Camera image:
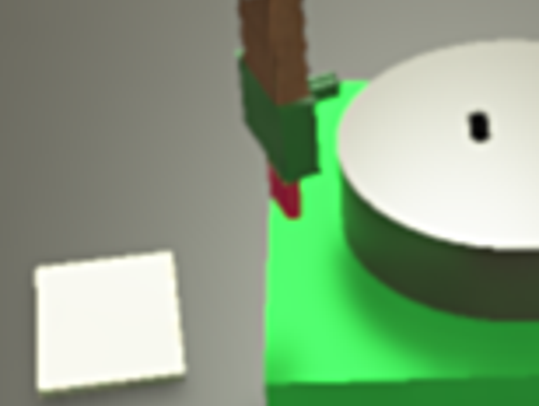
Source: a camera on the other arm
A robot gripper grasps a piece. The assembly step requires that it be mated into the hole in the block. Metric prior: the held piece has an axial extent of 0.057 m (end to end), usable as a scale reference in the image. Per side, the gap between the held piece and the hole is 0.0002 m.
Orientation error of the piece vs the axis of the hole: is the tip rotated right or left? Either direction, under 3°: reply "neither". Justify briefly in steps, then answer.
Tip at [286, 205]
20 mm back along its center line: [275, 72]
If it were straight, that would be at [277, 72]
The difference has a component of 1.7 px left
At about 8.38 px/mm, that's 1.7 / 8.38 = 0.2 mm
Its tail end leans asin(0.2 / 20) = 1° that way, so its tip points right
Answer: neither
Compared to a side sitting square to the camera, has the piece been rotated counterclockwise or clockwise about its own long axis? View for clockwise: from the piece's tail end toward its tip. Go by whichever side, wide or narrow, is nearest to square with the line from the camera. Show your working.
Across its tip, its midline runs from [277, 208] to [295, 202]
Square to the camera, that would run from [276, 206] to [296, 204]
So it's rolled about 19° counterclockwise
Answer: Counterclockwise
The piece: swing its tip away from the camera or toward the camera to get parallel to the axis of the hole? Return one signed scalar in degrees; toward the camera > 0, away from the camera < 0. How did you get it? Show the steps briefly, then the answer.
Tip at [286, 205]
20 mm back along its center line: [275, 72]
If it were straight, that would be at [277, 72]
The difference has a component of 0.6 px toward the camera
At about 4.64 px/mm, that's 0.6 / 4.64 = 0.1 mm
Its tail end leans asin(0.1 / 20) = 0° that way
Answer: 0
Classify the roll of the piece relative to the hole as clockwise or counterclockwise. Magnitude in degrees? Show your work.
Across its tip, its midline runs from [277, 208] to [295, 202]
Matched to the hole, that would run from [276, 205] to [296, 205]
So it's rolled about 23° counterclockwise
Answer: Counterclockwise, 23°
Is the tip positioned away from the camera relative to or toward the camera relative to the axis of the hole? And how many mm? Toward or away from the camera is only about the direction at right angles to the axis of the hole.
Toward, 17.8 mm
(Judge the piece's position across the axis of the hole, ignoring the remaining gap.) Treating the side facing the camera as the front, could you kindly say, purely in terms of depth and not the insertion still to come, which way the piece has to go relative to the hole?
Toward the back
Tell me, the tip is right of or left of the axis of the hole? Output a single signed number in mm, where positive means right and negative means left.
-25.3
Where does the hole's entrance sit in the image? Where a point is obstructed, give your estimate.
[479, 126]
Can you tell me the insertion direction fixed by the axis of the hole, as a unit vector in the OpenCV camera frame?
[0.06, 0.75, 0.66]
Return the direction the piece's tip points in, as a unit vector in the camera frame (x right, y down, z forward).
[0.07, 0.75, 0.66]
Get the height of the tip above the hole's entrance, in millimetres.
1.2 mm
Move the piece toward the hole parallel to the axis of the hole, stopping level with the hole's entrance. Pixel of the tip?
[287, 213]
